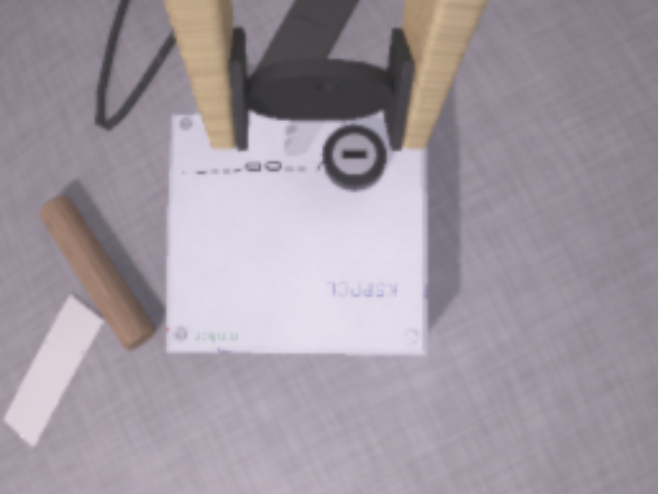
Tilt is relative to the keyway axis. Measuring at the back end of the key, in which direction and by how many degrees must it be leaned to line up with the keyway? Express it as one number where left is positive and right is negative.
+12.8°
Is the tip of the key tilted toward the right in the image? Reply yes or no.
no
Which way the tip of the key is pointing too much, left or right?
It points too much to the left.
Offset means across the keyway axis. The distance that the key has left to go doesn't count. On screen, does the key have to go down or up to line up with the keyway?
Up
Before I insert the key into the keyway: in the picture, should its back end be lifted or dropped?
Lifted
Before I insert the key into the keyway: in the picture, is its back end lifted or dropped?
Dropped
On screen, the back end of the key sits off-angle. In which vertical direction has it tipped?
Down
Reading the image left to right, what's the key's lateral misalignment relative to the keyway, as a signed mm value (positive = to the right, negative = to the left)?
-16 mm
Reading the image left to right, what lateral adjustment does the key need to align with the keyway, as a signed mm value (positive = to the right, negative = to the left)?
+16 mm
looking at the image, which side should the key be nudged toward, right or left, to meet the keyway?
right
